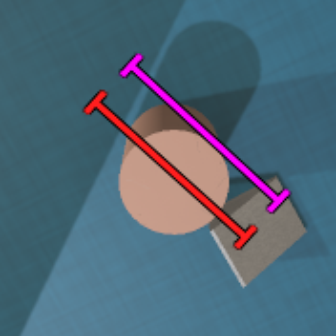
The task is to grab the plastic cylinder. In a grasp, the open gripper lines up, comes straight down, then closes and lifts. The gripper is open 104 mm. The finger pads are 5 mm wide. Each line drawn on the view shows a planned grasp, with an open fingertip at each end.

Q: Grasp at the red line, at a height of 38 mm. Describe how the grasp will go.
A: It's held firmly, and lifts cleanly.
